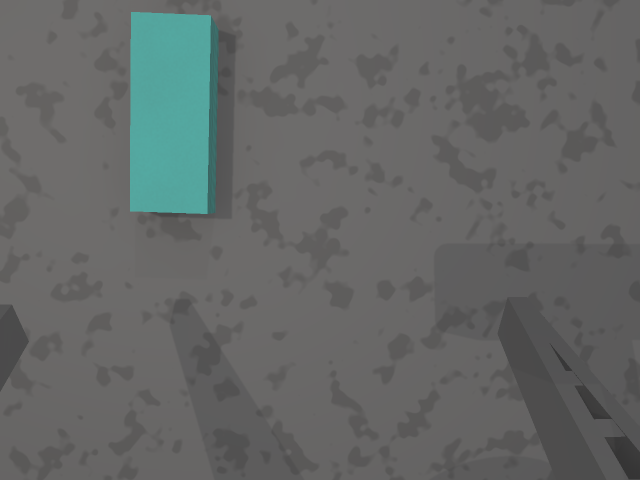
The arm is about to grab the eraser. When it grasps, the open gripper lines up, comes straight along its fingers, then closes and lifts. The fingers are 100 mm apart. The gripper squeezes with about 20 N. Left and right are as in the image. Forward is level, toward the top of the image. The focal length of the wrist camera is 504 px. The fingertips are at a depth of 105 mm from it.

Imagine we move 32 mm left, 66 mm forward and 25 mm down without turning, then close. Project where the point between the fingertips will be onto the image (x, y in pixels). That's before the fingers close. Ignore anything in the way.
[140, 31]

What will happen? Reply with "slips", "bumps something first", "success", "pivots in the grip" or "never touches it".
never touches it
